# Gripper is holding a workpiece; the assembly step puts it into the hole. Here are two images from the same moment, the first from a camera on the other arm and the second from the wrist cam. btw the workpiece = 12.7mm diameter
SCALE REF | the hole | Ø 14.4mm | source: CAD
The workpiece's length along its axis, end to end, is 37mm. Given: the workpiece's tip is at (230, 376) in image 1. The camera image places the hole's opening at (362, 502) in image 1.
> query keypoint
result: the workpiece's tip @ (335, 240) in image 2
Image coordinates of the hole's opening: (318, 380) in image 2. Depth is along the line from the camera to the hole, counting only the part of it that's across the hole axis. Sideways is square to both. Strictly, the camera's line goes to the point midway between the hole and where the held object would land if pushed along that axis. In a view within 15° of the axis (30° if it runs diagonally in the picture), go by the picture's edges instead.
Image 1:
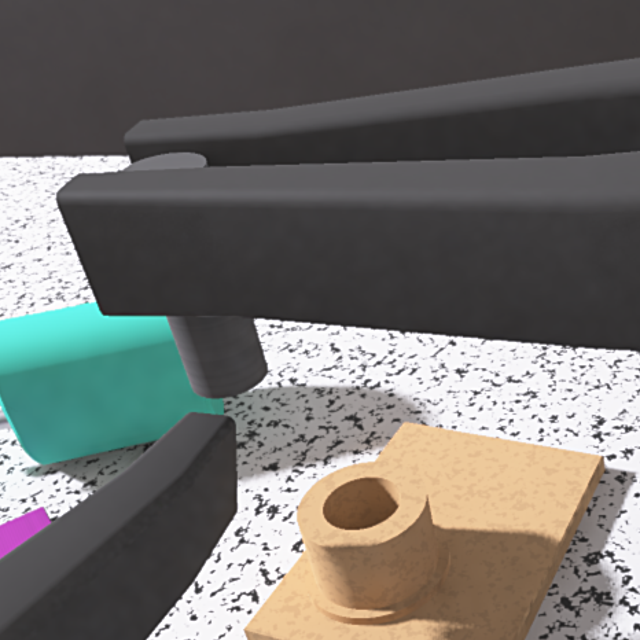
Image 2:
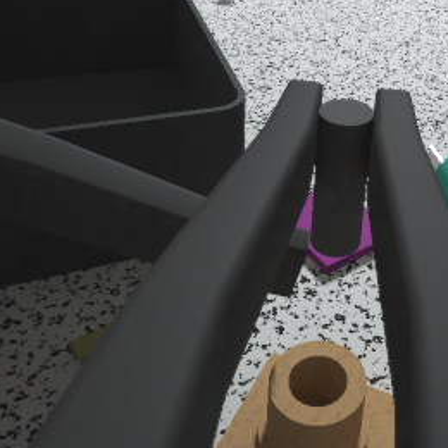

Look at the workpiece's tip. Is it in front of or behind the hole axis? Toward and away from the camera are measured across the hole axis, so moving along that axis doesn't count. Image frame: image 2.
Behind
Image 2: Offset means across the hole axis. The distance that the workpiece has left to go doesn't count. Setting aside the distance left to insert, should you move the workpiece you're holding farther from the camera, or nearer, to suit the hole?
Nearer
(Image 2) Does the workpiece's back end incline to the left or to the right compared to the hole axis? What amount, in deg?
0°
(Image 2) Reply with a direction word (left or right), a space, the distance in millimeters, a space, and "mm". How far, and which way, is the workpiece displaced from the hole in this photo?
right 1 mm
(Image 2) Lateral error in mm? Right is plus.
1 mm
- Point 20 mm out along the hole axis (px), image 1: (340, 415)
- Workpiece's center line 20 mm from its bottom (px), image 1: (195, 271)
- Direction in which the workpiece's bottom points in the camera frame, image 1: [0.07, 0.82, 0.57]
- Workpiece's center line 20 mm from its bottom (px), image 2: (341, 173)
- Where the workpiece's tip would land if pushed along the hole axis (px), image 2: (327, 324)
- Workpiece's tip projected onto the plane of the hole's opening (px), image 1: (271, 502)
